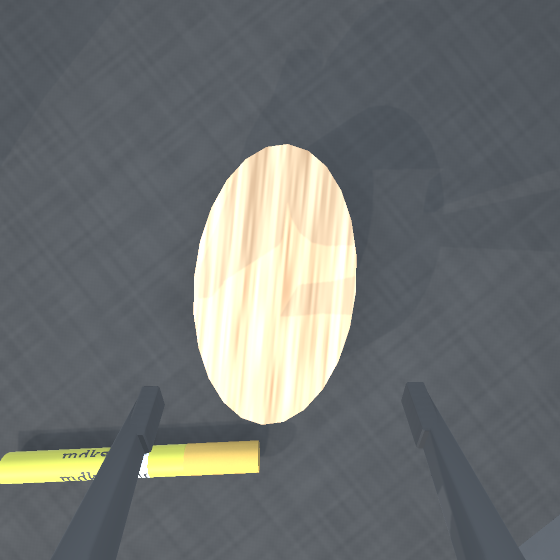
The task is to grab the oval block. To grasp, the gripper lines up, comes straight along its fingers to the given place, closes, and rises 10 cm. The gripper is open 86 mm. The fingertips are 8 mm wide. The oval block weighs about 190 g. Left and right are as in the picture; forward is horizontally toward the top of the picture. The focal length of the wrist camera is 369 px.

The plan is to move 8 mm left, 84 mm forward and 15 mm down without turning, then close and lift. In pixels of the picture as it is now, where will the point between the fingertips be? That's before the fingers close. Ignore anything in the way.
[263, 170]

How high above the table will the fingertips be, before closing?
66 mm

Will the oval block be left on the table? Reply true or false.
true
